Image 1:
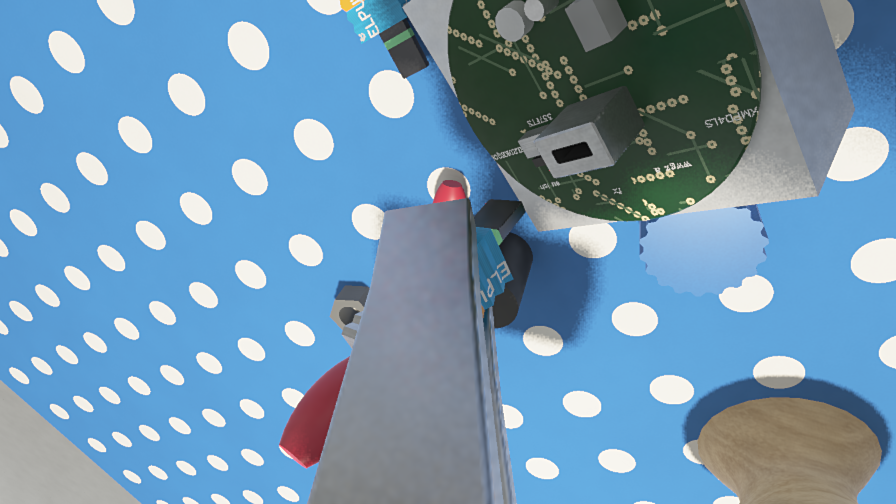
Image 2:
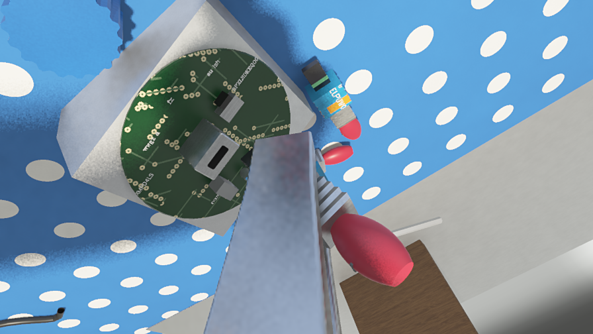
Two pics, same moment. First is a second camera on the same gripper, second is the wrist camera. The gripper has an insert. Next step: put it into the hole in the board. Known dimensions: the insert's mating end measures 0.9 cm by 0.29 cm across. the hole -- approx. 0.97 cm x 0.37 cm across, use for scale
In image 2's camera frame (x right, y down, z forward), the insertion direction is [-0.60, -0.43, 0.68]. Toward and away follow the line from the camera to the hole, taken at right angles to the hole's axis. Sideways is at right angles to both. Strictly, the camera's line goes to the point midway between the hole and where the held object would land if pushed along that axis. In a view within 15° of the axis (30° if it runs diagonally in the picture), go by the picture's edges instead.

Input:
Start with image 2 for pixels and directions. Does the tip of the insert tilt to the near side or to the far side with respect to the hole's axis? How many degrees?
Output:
2° to the far side
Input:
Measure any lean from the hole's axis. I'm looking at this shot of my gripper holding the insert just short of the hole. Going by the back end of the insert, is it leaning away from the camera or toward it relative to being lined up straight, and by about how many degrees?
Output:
Toward the camera, 2°
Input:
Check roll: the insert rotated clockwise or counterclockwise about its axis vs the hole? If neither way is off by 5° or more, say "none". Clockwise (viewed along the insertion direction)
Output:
Clockwise
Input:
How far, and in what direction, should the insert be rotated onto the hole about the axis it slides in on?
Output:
14 degrees counterclockwise
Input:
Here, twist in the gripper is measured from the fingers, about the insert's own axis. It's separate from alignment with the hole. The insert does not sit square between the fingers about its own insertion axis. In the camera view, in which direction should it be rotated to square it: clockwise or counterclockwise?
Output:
Clockwise
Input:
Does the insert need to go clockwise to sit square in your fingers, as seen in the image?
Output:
Yes
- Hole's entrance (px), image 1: (571, 153)
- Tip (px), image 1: (507, 205)
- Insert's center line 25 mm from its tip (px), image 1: (439, 284)
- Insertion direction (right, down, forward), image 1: [0.60, -0.63, 0.50]
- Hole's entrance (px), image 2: (218, 157)
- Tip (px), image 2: (251, 152)
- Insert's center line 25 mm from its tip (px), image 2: (295, 187)
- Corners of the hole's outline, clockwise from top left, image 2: (222, 144), (229, 149), (213, 170), (206, 166)
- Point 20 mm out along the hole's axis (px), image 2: (245, 183)
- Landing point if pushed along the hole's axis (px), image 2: (230, 135)
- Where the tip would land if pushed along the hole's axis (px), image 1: (542, 166)
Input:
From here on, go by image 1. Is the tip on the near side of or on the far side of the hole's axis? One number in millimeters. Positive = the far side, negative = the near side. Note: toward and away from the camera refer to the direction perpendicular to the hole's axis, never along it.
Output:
8.8
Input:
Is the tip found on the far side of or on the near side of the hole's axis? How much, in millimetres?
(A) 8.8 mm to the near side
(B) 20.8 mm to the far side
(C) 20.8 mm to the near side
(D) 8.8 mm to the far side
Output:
D
